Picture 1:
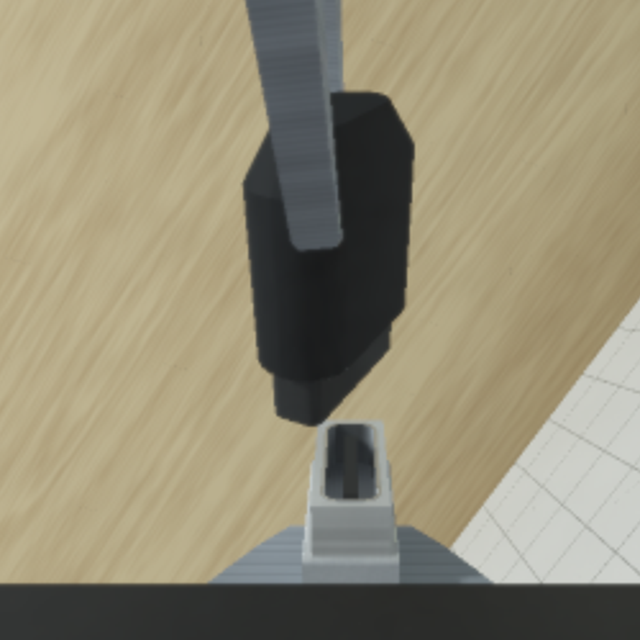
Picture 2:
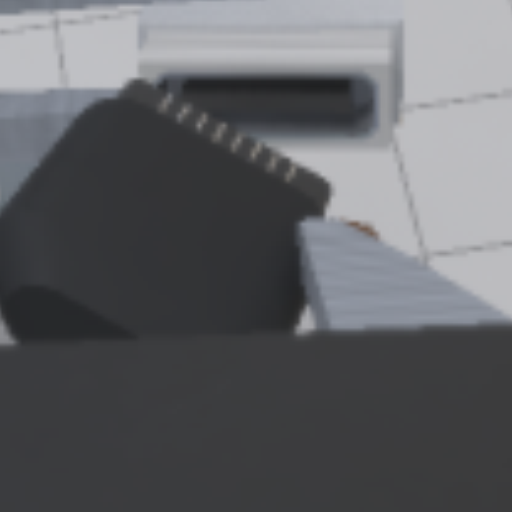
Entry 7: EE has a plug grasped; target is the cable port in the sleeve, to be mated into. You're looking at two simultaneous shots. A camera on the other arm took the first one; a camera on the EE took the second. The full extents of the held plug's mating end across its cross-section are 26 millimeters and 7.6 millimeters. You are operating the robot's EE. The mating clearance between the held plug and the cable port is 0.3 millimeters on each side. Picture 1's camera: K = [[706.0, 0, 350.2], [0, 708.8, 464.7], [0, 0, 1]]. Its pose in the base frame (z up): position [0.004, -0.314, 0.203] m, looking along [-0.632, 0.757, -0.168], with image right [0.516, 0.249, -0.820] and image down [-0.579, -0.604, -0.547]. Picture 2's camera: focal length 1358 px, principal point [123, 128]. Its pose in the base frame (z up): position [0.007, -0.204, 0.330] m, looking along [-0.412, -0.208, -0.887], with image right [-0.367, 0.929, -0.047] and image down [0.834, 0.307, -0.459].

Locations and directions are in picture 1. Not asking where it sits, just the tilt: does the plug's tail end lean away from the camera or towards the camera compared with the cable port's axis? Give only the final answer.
Towards
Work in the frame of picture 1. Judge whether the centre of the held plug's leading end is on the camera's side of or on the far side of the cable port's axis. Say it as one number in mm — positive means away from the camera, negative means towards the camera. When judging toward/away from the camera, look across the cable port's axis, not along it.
-3.6
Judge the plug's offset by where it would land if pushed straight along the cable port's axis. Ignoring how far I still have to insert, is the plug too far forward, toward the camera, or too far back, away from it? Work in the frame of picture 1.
It's too far forward.
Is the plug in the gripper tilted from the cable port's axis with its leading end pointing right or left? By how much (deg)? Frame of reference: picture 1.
0°
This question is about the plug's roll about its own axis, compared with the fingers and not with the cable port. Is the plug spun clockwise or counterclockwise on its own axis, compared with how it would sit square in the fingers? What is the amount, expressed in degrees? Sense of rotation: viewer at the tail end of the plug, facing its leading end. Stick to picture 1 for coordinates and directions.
Clockwise, 24°
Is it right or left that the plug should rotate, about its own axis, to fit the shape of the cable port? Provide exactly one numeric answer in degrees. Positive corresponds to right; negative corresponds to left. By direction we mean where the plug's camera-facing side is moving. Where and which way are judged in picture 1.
27
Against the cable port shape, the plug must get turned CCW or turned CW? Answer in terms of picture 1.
CCW
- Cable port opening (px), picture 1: [350, 458]
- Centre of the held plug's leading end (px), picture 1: [336, 378]
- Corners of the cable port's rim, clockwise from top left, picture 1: [328, 424], [372, 424], [377, 499], [323, 499]
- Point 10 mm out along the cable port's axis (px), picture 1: [350, 403]
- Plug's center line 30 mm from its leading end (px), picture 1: [334, 174]
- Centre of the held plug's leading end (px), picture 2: [220, 152]
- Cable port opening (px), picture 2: [264, 106]
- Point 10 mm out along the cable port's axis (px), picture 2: [257, 145]
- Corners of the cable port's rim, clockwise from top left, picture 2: [154, 76], [374, 76], [374, 136], [159, 134]
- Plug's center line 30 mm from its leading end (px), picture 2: [129, 306]
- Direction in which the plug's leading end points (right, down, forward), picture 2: [0.34, -0.47, 0.81]
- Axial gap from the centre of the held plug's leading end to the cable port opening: 15.6 mm
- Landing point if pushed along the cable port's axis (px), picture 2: [234, 90]
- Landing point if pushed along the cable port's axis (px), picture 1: [337, 468]
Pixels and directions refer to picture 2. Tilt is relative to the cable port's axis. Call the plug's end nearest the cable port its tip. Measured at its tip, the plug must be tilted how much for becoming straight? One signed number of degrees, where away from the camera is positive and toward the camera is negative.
+3°
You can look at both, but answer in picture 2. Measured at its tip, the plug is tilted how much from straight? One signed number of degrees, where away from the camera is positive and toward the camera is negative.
-3°
